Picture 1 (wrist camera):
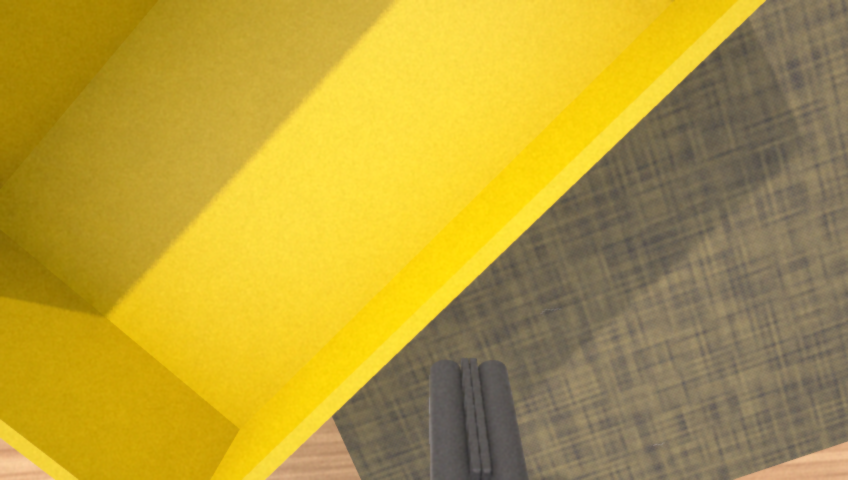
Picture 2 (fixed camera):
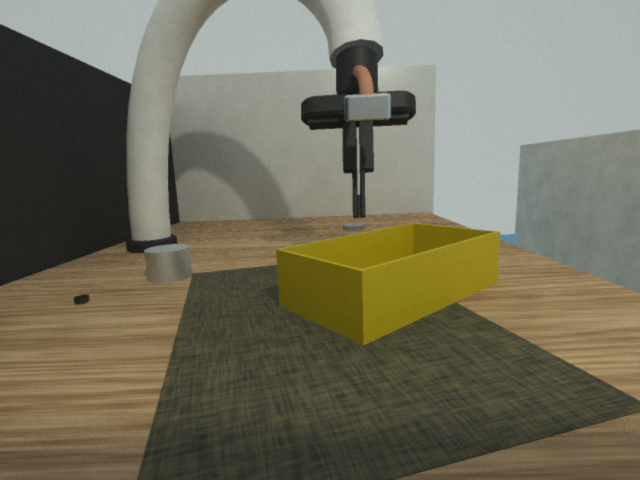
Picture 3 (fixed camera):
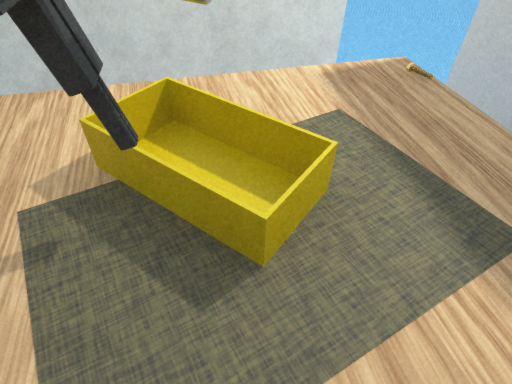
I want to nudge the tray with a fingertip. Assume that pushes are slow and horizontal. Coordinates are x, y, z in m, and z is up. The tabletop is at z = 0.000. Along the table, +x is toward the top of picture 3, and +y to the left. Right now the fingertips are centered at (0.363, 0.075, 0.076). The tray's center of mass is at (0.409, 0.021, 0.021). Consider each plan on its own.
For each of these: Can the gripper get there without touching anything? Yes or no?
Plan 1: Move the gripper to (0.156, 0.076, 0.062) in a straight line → Yes
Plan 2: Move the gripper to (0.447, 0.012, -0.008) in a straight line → No
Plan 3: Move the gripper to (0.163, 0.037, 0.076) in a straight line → Yes
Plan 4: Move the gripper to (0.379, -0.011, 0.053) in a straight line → Yes
